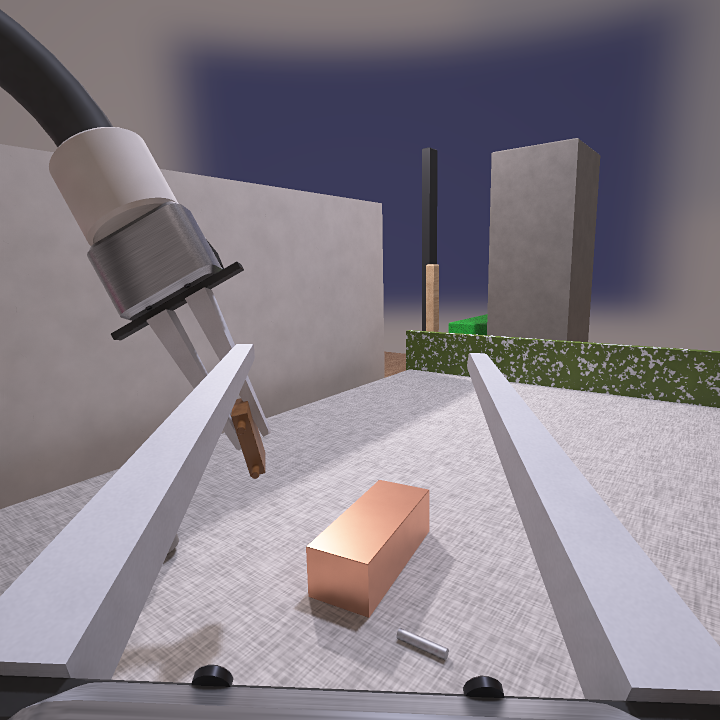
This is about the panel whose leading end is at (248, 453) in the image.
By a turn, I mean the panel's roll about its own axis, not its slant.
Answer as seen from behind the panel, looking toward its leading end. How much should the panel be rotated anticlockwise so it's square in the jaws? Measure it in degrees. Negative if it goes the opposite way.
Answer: -17
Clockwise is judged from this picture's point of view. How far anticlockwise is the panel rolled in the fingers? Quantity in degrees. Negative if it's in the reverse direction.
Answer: -17
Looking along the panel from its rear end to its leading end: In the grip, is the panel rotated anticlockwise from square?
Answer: yes
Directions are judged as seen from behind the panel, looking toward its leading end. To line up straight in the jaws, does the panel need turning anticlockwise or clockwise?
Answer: clockwise
